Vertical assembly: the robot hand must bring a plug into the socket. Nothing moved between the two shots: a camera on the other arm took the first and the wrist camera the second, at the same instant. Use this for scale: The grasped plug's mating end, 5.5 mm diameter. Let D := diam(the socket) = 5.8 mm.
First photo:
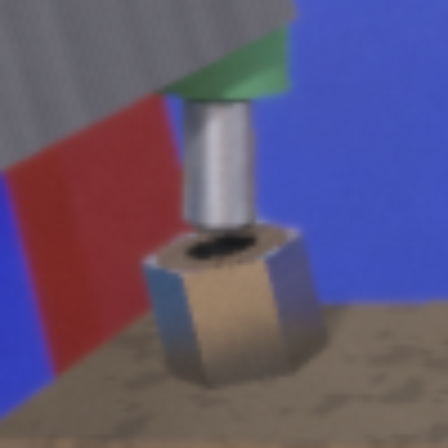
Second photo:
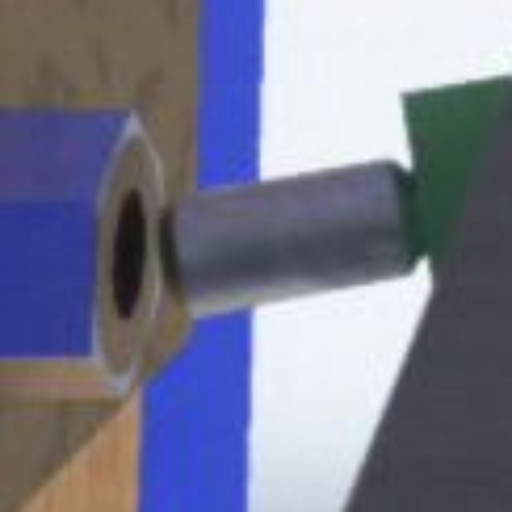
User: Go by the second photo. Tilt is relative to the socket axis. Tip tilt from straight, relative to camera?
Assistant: 5° toward the camera.
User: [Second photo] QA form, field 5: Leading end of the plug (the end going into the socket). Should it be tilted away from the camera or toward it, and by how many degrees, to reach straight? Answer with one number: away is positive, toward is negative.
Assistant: 5°
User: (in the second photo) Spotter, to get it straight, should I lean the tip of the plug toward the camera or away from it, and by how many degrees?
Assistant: Away from the camera, 5°
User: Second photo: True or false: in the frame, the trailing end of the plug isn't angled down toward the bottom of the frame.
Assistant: True
